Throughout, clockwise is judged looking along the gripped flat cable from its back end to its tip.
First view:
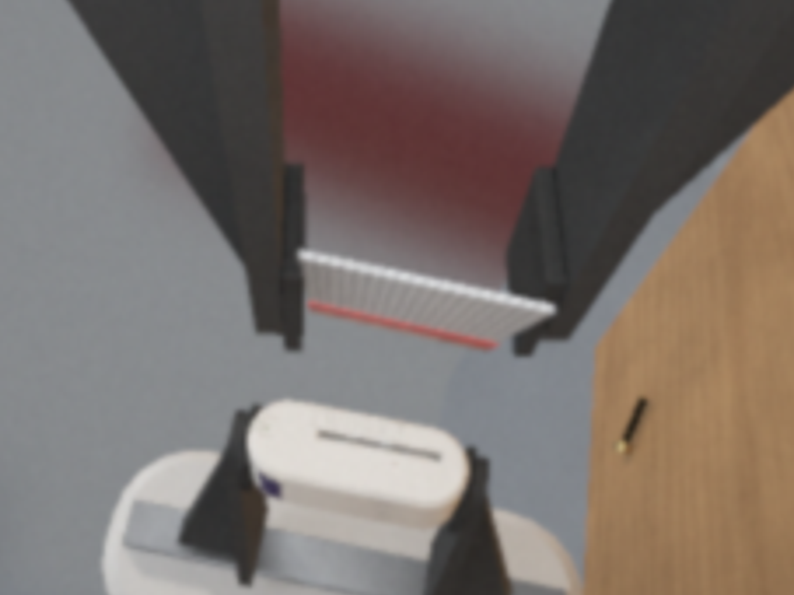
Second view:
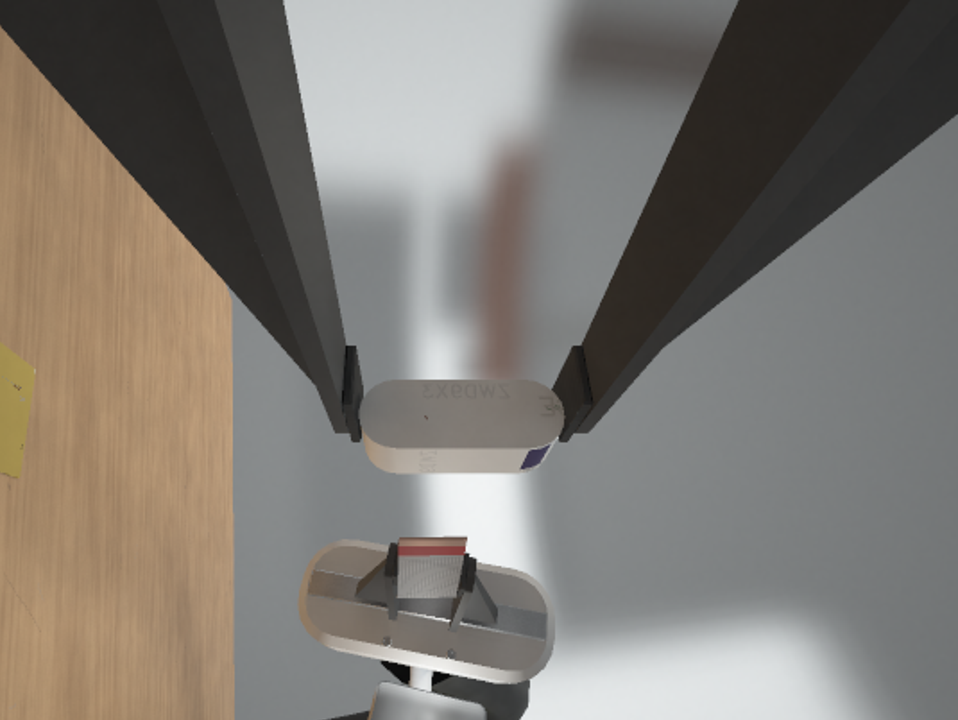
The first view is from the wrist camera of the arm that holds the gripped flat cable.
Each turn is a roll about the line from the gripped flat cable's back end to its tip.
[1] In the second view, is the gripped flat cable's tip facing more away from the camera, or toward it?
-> Toward
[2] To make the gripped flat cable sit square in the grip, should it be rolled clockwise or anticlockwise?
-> Anticlockwise
